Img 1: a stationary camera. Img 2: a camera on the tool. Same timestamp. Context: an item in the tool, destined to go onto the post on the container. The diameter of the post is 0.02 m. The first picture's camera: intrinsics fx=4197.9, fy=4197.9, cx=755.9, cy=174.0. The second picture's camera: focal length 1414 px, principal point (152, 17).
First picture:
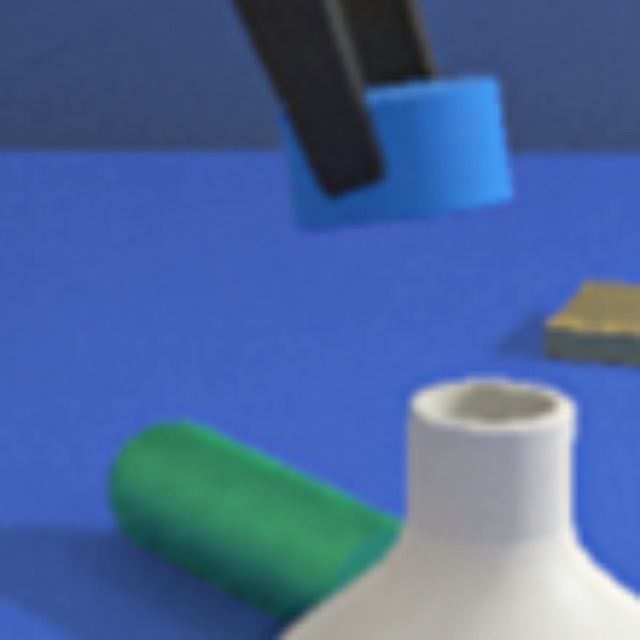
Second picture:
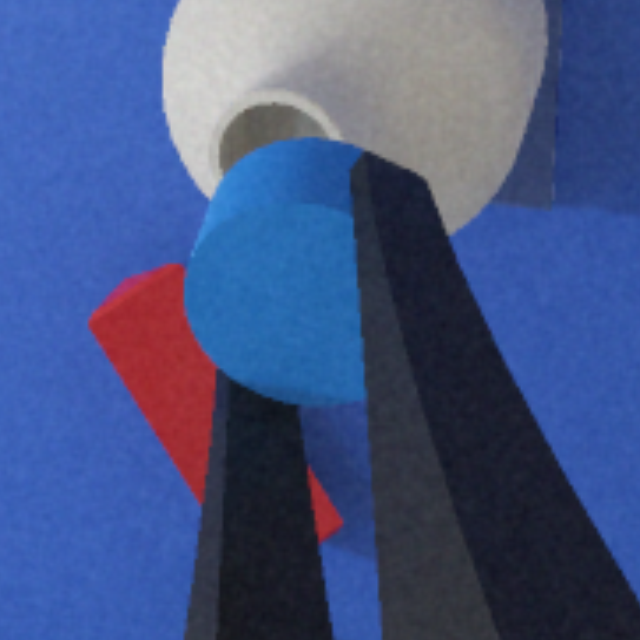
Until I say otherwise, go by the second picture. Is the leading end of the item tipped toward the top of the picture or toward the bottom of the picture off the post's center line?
Up

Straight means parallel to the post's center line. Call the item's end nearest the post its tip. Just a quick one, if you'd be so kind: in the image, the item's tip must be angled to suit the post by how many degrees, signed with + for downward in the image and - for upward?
+12°

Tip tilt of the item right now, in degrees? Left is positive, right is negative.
+6°

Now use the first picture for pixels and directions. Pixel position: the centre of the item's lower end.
(403, 212)

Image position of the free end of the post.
(490, 404)

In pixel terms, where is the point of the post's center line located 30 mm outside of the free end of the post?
(495, 165)

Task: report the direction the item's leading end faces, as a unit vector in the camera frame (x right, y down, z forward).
[0.13, 0.99, 0.08]

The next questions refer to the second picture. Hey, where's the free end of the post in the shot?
(276, 161)

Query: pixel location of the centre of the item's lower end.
(318, 235)

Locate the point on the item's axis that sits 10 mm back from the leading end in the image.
(308, 284)

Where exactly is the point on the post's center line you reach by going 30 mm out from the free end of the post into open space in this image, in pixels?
(211, 238)

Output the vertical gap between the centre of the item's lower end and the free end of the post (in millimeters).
24.7 mm

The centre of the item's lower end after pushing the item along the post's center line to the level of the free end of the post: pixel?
(359, 170)

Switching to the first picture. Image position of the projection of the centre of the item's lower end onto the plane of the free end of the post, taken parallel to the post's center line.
(400, 409)

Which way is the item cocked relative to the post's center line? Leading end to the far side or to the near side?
Near side

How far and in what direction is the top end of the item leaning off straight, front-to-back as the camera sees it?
10° away from the camera
